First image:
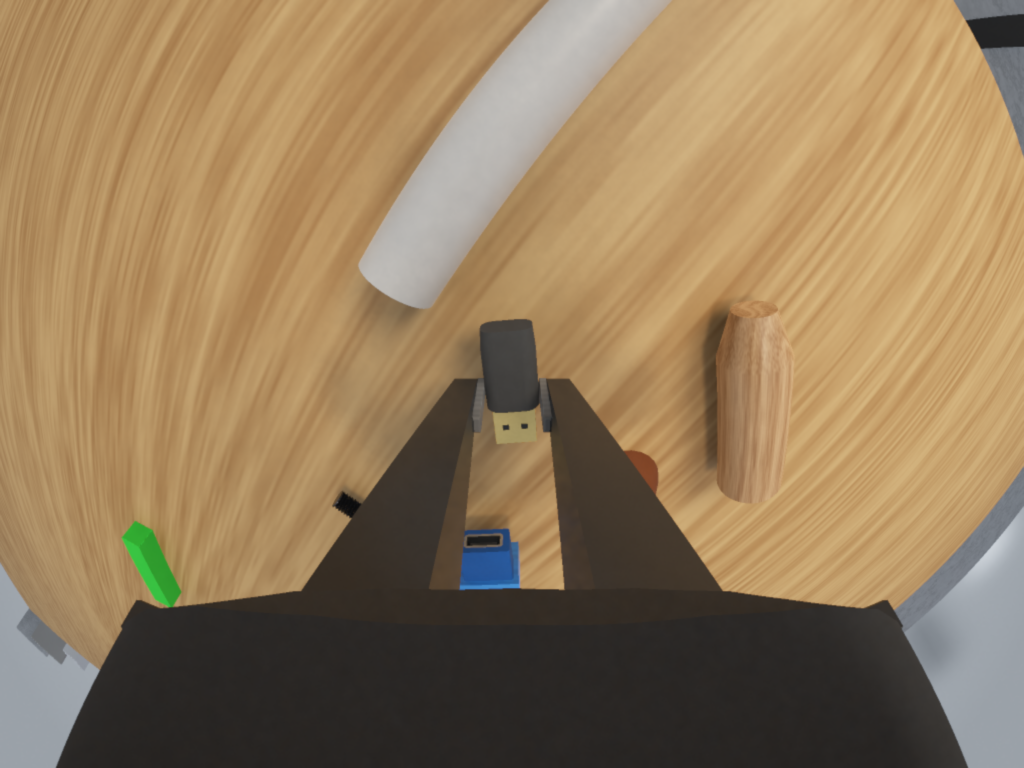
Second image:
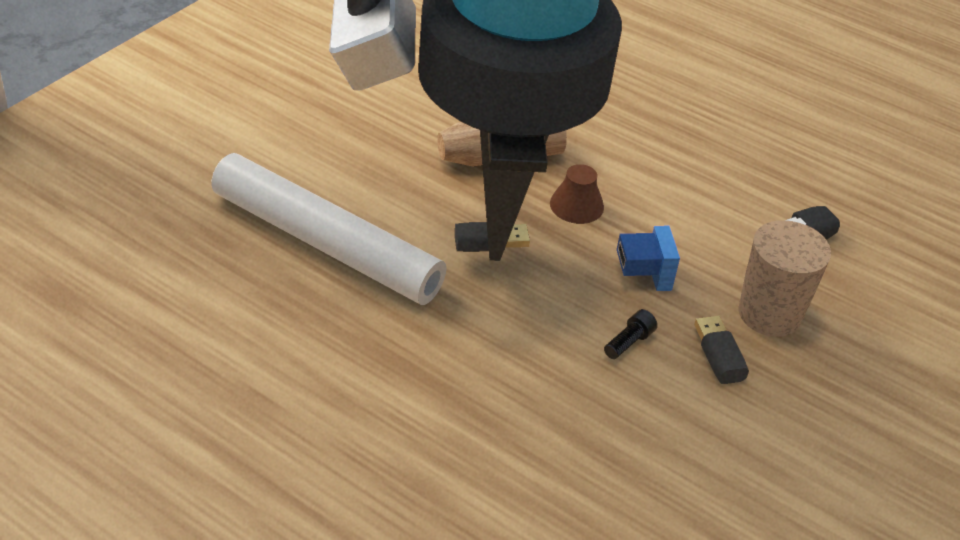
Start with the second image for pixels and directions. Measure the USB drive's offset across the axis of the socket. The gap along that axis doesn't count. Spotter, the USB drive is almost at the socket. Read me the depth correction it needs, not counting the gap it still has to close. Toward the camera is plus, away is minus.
+11.1 mm
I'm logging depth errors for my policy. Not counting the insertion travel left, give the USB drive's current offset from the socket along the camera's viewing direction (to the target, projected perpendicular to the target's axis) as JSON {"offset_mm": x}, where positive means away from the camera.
{"offset_mm": 11.1}
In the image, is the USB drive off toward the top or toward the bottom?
Top
